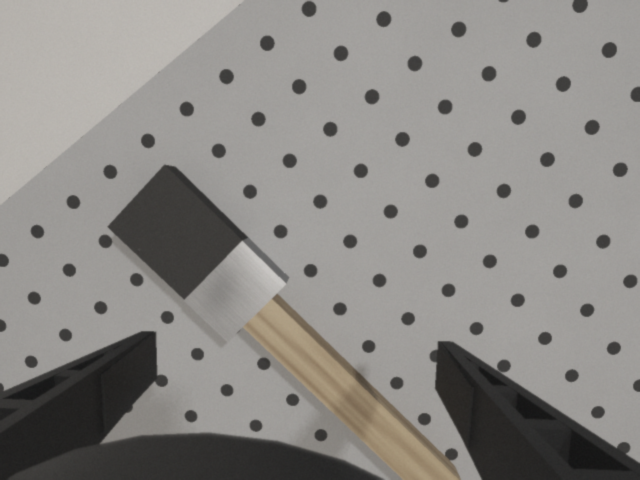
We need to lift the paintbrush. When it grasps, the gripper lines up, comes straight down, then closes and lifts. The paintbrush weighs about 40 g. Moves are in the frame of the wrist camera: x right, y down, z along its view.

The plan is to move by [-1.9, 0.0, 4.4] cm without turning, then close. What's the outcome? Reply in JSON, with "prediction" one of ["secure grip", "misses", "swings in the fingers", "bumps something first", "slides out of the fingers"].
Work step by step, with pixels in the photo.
Open fingertips: [156, 326] and [363, 332]
Their height above the table: 0.6 cm
Way in: clear.
The fingers overlap it by 0.7 cm from their tips.
Width at the pads: 5.4 cm
Once gripped, the pads press on it about 5° from head-on.
Weight: about 40 g
Center of mass: [276, 325], 0.6 cm horizontally from the middle of where it's gripped
The pads can hold that.
Answer: {"prediction": "secure grip"}

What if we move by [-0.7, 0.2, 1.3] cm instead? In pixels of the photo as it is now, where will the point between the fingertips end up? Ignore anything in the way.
[277, 353]

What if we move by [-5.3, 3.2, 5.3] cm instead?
[190, 393]

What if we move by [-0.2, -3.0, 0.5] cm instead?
[291, 268]

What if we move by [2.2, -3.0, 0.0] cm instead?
[362, 271]

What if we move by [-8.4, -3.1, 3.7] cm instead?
[107, 260]

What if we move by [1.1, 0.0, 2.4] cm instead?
[326, 340]
